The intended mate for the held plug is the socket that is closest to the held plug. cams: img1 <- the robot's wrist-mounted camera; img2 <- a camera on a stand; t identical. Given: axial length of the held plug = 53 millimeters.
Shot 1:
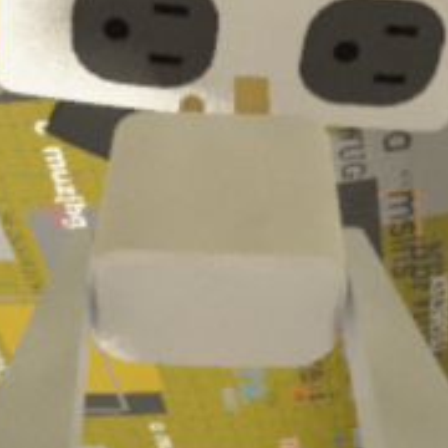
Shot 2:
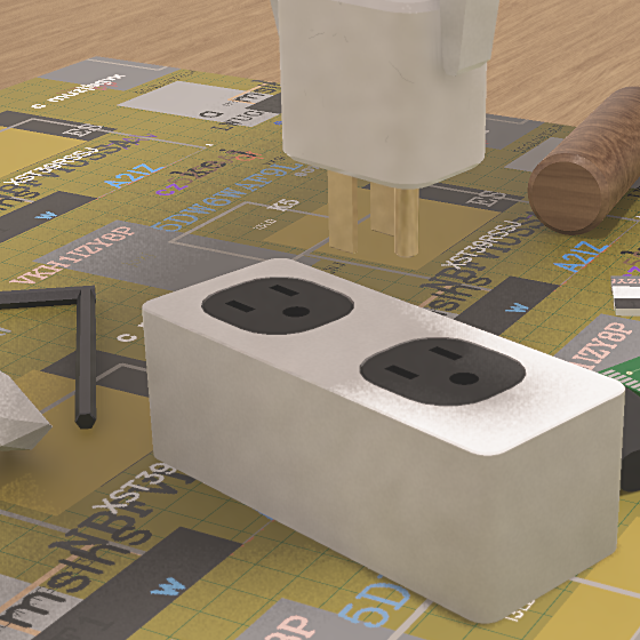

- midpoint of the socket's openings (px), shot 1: (143, 32)
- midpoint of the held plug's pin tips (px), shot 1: (222, 104)
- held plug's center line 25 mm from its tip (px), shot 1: (219, 192)
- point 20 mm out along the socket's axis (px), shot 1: (135, 88)
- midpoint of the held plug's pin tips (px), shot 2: (383, 247)
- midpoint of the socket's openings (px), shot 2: (442, 370)
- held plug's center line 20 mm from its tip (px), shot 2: (383, 151)
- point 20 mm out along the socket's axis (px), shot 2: (442, 276)
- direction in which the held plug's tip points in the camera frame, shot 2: [-0.01, 0.90, 0.44]
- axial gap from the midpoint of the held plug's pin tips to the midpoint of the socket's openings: 21.4 mm
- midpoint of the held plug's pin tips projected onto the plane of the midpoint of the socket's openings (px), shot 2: (385, 345)
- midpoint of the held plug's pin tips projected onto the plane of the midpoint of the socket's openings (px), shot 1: (223, 43)
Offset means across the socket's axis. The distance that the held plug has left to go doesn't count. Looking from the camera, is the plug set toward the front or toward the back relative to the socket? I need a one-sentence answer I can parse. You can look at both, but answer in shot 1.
It is set toward the back.
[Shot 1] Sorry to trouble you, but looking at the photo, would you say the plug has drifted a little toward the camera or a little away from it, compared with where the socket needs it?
away
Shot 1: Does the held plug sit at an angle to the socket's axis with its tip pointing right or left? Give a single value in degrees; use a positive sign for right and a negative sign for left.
1
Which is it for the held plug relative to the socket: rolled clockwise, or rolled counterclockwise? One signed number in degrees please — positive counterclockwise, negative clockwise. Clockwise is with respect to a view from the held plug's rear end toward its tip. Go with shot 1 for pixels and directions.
5
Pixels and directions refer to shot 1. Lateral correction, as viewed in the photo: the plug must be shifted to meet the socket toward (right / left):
Left
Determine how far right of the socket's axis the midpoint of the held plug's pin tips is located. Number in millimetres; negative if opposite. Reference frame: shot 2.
-11.6
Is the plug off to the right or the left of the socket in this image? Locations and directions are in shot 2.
The left
